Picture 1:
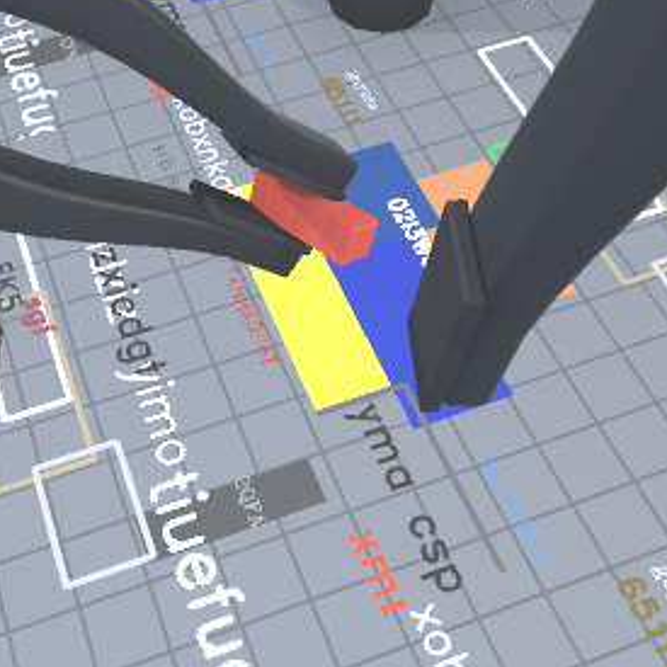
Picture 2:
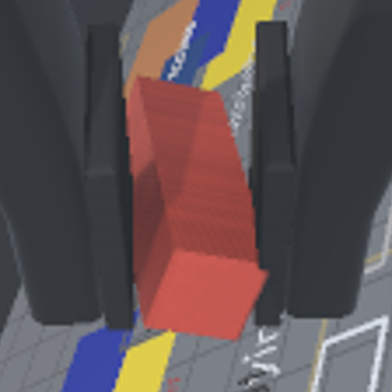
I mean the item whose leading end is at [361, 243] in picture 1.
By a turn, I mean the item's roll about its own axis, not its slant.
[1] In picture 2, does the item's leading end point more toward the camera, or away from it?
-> Away
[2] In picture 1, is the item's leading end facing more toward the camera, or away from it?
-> Toward
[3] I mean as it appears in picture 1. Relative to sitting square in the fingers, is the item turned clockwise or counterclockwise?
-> Counterclockwise
